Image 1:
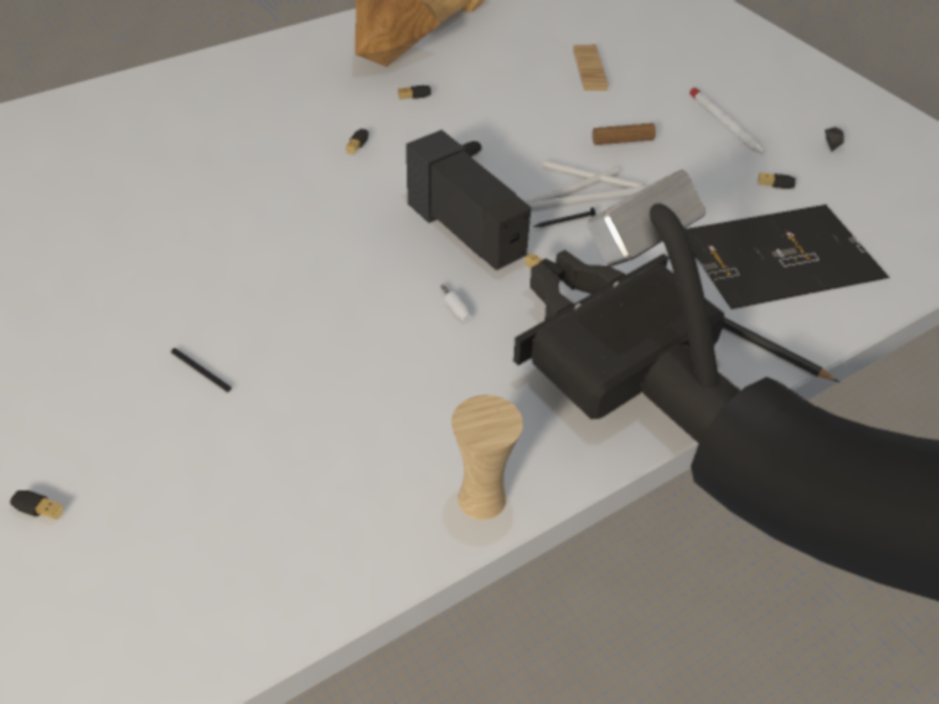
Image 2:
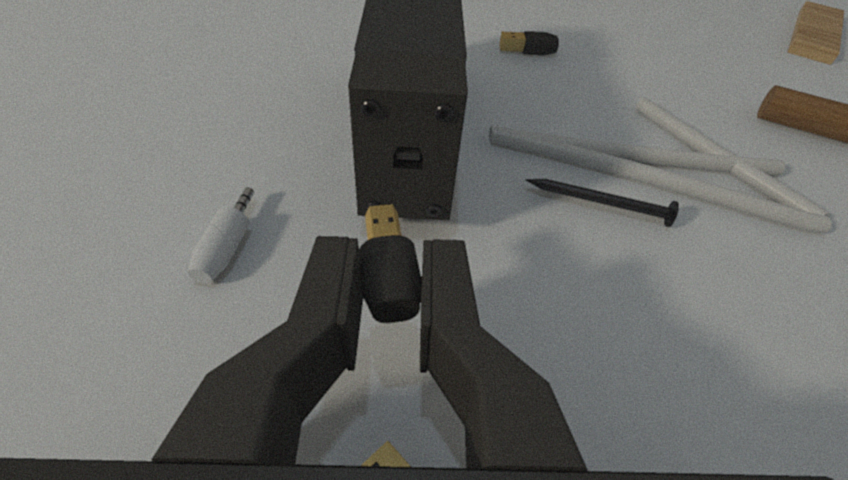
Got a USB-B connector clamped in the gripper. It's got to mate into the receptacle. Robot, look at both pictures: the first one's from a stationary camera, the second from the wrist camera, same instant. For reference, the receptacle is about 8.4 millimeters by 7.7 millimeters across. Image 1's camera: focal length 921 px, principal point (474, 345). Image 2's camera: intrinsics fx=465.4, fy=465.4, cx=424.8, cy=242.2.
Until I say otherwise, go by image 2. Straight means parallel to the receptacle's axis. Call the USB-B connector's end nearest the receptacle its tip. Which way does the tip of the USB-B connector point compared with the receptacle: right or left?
Left

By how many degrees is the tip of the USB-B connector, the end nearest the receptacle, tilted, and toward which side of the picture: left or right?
10° to the left

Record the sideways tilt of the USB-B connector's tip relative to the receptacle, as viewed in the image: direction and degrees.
Left, 10°

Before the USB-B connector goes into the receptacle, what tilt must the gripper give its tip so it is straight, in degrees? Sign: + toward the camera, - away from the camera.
+5°

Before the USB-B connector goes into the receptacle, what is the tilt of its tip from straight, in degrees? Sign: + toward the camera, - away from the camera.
-5°

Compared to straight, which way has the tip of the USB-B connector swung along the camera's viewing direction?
Away from the camera

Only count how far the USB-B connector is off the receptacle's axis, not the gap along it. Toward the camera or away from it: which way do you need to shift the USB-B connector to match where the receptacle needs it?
Toward

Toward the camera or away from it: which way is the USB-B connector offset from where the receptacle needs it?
Away

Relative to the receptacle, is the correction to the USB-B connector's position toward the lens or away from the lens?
Toward the lens

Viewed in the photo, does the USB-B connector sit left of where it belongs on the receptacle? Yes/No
Yes

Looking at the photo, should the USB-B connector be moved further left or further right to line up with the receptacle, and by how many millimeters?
Further right, 5.7 mm
